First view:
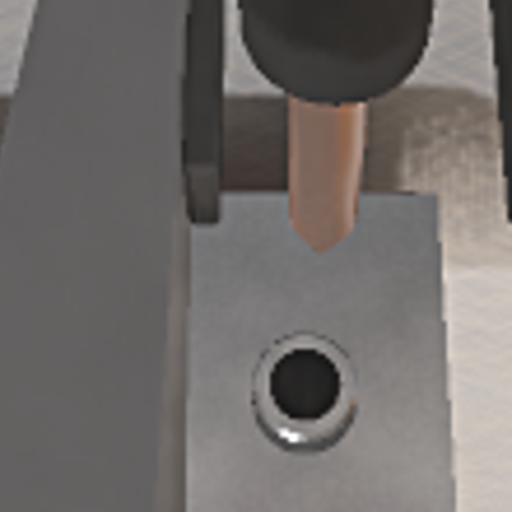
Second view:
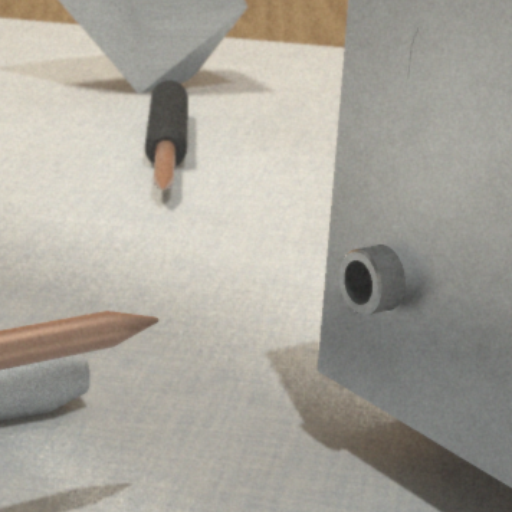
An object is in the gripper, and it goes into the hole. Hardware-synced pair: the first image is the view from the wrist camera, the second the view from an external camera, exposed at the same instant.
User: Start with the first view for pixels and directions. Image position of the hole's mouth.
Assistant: [305, 384]
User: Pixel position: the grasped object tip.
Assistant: [320, 249]
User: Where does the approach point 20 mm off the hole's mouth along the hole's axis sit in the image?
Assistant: [308, 314]
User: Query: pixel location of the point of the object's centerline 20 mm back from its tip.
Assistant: [327, 142]
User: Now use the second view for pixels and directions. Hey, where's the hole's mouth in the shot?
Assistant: [358, 282]
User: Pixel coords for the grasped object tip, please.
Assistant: [157, 319]
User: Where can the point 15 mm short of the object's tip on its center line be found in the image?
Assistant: [60, 338]
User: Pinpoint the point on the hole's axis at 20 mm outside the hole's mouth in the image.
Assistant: [249, 303]
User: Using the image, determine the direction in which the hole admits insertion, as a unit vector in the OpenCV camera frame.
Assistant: [0.83, -0.20, 0.52]
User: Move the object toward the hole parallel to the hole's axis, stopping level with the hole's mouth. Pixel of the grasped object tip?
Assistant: [355, 281]
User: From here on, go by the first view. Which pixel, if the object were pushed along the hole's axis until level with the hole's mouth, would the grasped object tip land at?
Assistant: [313, 384]
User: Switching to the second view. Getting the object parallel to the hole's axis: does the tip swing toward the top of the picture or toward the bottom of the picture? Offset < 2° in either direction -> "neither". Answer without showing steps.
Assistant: neither
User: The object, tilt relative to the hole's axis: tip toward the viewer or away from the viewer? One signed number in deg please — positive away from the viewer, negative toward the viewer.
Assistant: 0
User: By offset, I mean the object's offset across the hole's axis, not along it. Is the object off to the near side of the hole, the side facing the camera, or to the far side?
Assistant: far
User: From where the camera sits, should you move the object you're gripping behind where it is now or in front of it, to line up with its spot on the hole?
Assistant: In front
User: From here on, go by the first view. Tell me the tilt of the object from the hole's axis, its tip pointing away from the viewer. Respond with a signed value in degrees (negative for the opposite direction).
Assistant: 0
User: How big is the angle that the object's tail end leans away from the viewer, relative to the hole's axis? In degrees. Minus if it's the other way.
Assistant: 0
